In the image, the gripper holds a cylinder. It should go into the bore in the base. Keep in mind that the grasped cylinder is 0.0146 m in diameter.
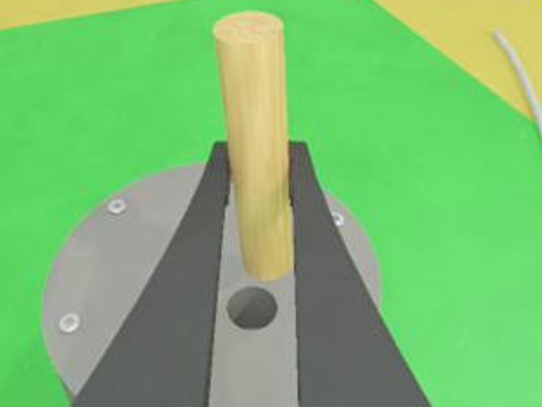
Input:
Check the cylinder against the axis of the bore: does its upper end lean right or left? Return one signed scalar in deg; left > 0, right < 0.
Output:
3
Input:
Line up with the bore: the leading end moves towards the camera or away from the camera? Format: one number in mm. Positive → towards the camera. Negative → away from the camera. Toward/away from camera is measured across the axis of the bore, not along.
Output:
6
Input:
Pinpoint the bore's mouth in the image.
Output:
[252, 307]
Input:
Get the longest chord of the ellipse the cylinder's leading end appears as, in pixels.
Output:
50
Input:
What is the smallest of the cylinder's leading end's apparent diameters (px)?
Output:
40
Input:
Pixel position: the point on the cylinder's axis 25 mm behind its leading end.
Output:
[262, 198]
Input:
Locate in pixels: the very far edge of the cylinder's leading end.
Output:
[267, 240]
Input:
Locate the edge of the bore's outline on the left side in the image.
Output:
[226, 308]
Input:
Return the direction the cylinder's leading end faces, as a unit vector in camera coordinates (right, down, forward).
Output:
[0.05, 0.80, 0.60]
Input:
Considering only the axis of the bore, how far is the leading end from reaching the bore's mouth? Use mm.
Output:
14 mm
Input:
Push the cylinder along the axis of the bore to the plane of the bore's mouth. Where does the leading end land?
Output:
[267, 289]
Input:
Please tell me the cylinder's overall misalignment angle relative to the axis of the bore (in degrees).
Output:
3
